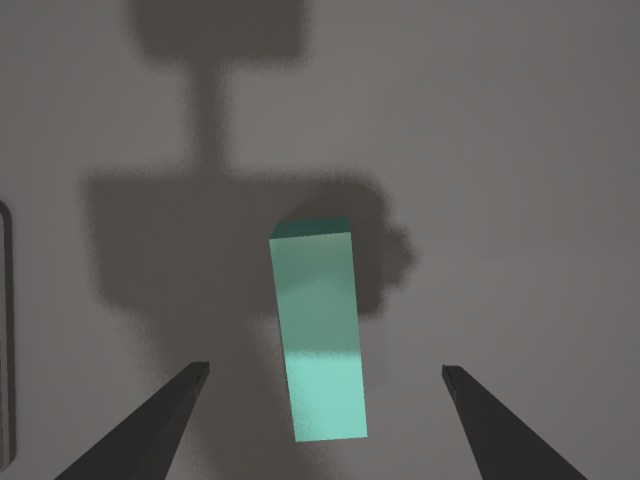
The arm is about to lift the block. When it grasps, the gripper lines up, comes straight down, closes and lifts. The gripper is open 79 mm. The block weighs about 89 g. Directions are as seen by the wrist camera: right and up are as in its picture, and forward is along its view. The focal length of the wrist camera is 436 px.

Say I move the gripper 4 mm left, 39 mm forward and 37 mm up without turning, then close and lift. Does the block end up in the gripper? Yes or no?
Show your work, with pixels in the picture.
Open fingertips: (223, 254) and (407, 256)
Their height above the table: 20 mm
Way in: clear.
The fingers overlap it by 11 mm from their tips.
Width at the pads: 32 mm
Once gripped, the pads press on it about 5° from head-on.
Weight: about 89 g
Center of mass: (321, 327), 36 mm horizontally from the middle of where it's gripped
The pads can hold that.
Answer: Yes

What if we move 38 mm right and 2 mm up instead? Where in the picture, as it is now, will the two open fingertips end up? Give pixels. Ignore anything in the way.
(320, 361) and (553, 364)

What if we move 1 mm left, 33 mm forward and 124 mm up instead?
(228, 45) and (418, 46)
